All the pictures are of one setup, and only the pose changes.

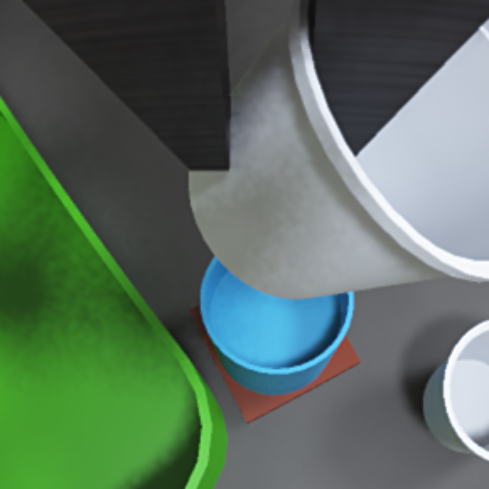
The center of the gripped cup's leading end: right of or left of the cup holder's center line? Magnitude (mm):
0.0 mm
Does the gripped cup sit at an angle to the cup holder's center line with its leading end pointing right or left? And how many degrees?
left, 30°
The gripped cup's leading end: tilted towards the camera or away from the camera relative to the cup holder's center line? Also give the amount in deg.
away, 2°
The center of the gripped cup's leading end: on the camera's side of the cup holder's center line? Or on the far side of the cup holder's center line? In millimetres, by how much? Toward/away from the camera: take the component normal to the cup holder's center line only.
0.0 mm
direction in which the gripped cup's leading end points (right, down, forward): [-0.50, 0.18, 0.84]

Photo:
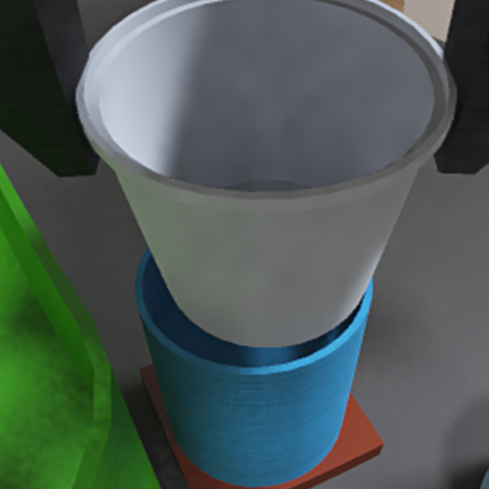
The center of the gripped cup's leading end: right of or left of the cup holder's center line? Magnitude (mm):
right, 2.6 mm
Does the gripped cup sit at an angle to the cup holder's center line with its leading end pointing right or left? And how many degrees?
right, 1°
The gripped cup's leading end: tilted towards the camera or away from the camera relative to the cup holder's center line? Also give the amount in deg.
away, 9°
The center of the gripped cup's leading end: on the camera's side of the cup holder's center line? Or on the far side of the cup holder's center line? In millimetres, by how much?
far side, 1.4 mm
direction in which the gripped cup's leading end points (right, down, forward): [0.00, 0.53, 0.85]
